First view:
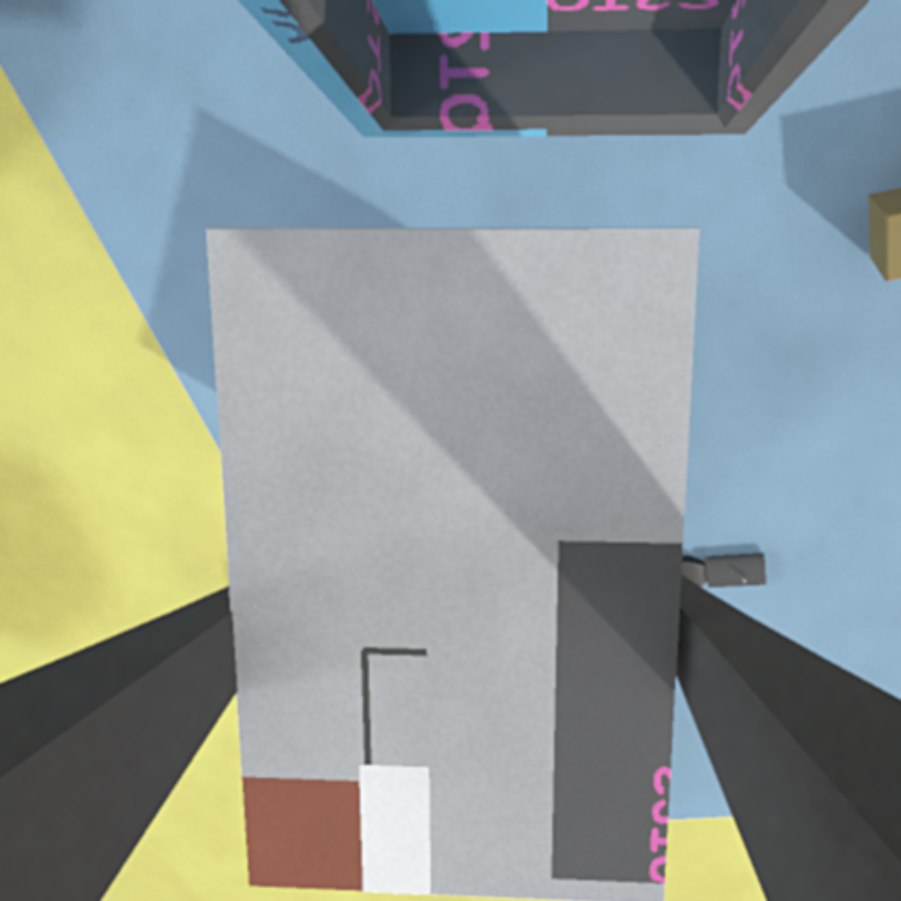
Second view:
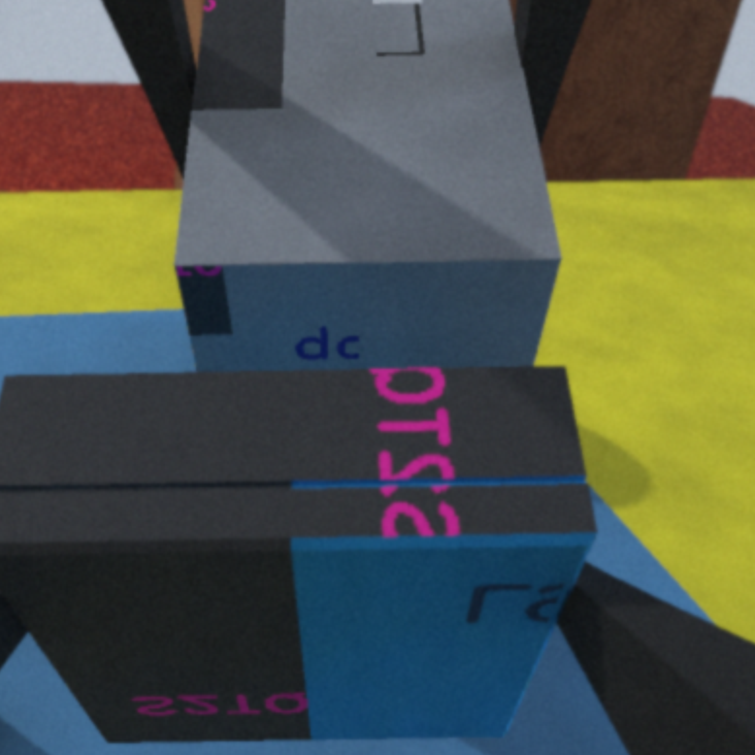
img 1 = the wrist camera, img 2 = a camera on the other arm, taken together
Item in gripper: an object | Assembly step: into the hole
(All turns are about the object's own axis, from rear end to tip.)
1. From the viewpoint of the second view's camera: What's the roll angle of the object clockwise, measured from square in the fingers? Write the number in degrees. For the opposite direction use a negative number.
3
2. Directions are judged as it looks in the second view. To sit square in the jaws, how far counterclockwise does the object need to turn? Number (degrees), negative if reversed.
3
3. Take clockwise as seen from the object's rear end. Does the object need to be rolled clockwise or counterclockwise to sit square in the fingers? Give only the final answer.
clockwise
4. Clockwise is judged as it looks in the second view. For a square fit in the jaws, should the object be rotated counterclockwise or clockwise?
counterclockwise
